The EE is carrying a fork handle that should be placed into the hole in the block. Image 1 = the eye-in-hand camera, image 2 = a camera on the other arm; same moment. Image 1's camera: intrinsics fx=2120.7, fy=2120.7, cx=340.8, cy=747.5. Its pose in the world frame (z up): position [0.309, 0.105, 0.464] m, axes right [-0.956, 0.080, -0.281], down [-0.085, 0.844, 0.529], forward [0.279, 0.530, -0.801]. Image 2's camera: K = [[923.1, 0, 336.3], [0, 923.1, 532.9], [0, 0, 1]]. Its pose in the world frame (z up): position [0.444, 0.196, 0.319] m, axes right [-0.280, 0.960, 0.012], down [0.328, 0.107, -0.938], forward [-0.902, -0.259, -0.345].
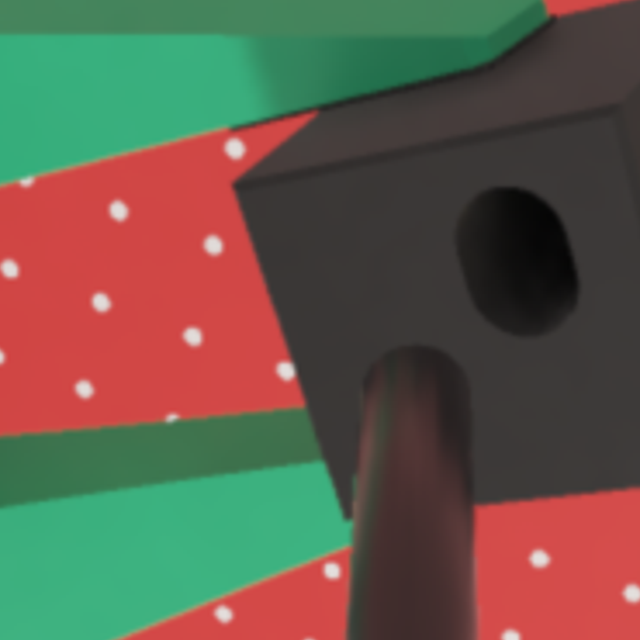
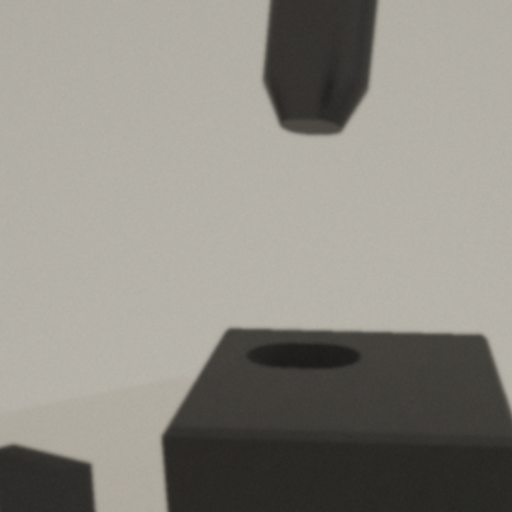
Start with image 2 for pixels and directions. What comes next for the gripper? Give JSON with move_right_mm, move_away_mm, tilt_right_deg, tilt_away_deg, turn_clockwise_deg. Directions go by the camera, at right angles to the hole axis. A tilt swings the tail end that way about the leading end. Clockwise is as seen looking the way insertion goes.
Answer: {"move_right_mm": -0.8, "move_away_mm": 0.0, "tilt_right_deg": -6, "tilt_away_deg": -20, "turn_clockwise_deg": -19}
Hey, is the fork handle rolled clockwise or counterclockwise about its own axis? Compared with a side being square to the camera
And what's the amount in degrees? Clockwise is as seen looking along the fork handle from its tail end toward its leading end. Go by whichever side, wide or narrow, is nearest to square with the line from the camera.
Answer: 24° clockwise
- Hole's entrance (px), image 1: [516, 263]
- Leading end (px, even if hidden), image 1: [415, 392]
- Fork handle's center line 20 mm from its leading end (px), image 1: [413, 521]
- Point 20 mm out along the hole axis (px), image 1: [427, 364]
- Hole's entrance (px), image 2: [303, 355]
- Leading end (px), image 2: [310, 127]
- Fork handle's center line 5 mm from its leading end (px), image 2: [316, 74]
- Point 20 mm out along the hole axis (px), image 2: [302, 161]
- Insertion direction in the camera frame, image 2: [-0.01, 0.89, 0.46]
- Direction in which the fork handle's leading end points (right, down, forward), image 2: [-0.11, 0.99, 0.12]
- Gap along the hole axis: 23.1 mm
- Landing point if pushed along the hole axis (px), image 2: [311, 355]
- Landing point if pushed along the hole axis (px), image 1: [520, 272]
